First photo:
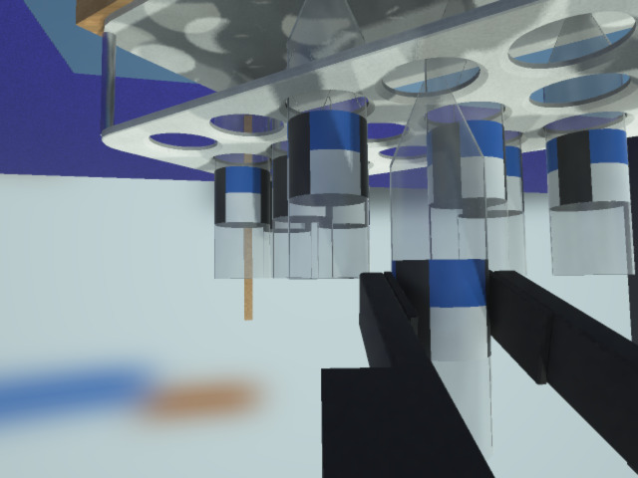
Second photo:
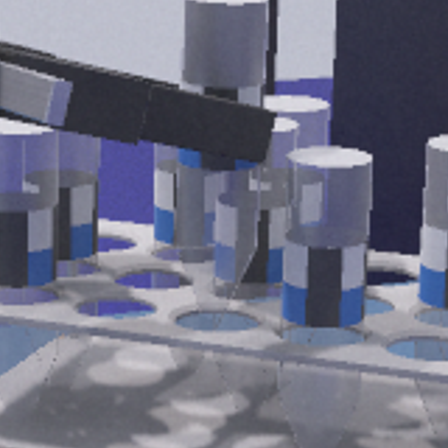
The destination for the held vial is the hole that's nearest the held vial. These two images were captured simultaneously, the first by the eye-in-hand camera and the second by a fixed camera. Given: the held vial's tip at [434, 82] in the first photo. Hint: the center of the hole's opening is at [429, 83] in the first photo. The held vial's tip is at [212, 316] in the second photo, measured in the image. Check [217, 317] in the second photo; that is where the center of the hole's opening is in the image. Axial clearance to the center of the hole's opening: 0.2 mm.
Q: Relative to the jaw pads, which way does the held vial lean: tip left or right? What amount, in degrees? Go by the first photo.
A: 0°
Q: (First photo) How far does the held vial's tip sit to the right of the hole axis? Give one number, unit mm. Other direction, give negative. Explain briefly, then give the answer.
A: Tip at [434, 82], hole at [429, 83]
Gap along the axis ≈ 0.2 mm
Pushed straight in, it lands at [434, 82]
Its miss has a component of 4.3 px right
Scale that way ≈ 3.74 px/mm
Offset = 4.3 / 3.74 = 1.1 mm
So: 1.1
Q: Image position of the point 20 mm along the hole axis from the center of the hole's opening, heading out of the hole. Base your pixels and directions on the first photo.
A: [432, 154]
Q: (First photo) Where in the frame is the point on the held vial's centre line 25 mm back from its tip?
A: [436, 172]
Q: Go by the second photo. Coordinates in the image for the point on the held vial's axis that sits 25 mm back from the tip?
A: [216, 237]
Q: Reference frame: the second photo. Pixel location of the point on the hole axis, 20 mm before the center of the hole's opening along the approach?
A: [218, 254]
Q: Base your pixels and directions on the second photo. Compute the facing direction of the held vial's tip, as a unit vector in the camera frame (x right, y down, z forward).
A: [-0.03, 0.94, 0.35]
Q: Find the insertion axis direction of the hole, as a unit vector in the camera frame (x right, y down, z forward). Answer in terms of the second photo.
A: [-0.01, 0.93, 0.36]
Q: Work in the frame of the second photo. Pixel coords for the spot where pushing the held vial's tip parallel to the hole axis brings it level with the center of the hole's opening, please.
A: [212, 316]
